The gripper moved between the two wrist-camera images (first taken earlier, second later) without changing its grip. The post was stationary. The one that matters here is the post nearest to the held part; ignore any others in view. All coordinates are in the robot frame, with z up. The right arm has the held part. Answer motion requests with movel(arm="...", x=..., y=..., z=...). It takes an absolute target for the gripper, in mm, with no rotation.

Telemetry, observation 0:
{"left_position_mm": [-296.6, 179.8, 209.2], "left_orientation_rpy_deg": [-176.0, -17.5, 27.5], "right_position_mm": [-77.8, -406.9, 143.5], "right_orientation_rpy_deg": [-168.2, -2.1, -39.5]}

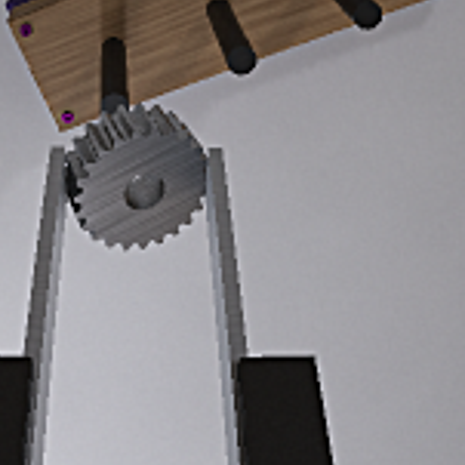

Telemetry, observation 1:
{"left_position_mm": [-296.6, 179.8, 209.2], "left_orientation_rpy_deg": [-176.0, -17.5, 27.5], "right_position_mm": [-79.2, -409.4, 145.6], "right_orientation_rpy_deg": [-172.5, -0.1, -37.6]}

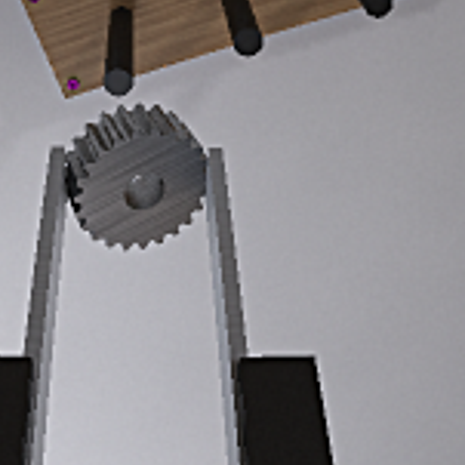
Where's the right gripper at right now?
[-79.2, -409.4, 145.6]
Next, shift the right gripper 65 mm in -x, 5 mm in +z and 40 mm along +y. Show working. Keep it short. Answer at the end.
Now at [-79.2, -409.4, 145.6]
Move by [-65.0, 40.0, 5.0]
x: -79.2 - 65.0 = -144.2
y: -409.4 + 40.0 = -369.4
z: 145.6 + 5.0 = 150.6
=> movel(arm="right", x=-144.2, y=-369.4, z=150.6)
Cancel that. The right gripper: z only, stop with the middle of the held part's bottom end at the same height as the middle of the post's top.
movel(arm="right", x=-79.2, y=-409.4, z=96.3)
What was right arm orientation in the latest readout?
[-172.5, -0.1, -37.6]
